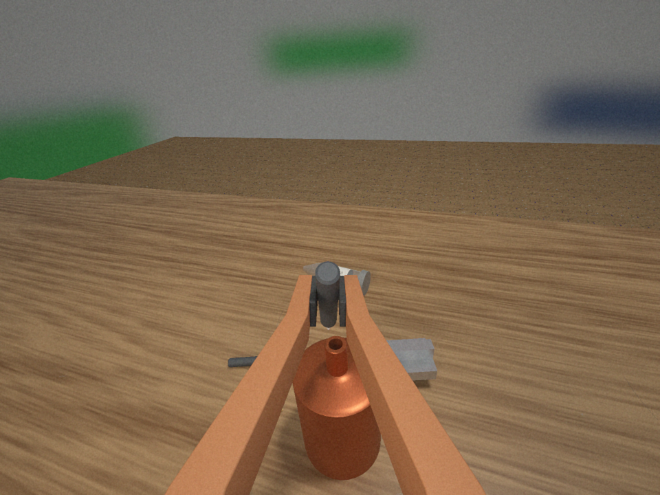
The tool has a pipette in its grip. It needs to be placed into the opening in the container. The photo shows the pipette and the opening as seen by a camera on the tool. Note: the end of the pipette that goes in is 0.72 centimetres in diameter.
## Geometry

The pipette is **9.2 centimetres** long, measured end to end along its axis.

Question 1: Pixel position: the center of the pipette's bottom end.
[328, 328]

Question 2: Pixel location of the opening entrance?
[335, 344]

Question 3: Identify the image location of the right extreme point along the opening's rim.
[342, 343]

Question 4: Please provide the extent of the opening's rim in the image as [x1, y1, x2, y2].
[328, 338, 342, 349]

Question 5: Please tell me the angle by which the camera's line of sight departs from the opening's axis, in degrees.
41

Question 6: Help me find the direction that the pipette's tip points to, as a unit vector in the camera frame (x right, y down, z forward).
[0.00, 0.45, 0.89]

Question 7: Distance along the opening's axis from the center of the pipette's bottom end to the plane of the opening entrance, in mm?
13 mm

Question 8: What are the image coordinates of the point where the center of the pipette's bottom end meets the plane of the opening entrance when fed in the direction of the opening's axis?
[329, 343]

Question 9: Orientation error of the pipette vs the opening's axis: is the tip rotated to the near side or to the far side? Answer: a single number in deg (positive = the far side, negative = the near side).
31

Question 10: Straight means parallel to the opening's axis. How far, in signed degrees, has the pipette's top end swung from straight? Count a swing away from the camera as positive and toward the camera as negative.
-31°

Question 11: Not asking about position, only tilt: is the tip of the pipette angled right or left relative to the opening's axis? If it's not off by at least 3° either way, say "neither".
neither

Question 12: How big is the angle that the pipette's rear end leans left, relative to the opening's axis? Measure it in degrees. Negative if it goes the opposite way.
-1

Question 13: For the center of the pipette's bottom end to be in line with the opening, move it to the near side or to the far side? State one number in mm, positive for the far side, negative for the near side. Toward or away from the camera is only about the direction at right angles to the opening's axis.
-1
